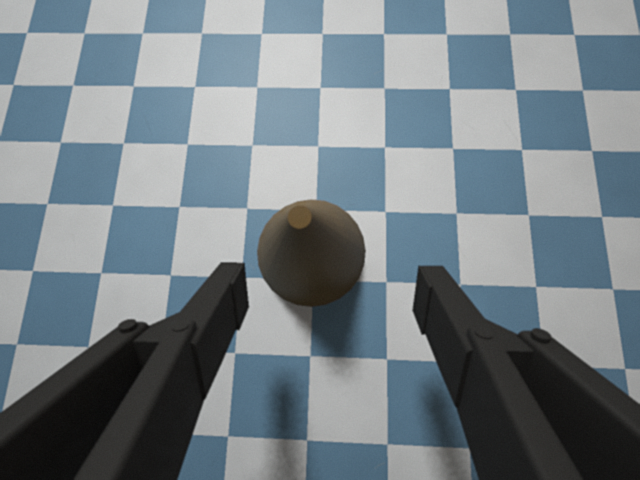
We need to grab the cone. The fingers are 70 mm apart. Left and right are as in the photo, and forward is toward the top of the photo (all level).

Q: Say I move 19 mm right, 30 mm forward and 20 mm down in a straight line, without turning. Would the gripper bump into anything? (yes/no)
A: yes
